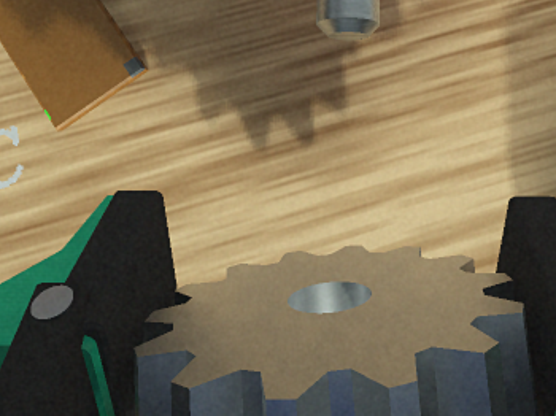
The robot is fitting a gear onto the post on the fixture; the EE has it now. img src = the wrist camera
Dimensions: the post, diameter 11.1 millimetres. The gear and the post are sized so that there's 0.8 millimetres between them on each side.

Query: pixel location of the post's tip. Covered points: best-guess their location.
(348, 36)
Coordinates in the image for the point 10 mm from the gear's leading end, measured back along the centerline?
(335, 369)
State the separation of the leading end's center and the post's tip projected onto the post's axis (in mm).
40.3 mm
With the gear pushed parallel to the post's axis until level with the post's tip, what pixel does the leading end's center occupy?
(333, 31)
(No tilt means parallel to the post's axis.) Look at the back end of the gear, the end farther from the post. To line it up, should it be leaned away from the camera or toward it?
Toward it
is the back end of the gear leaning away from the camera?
yes
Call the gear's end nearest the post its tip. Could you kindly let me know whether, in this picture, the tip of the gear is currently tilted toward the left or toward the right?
The tip is tilted toward the left.
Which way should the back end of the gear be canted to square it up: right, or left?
It should be canted left.
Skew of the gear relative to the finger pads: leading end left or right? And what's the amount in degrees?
Left, 5.7°
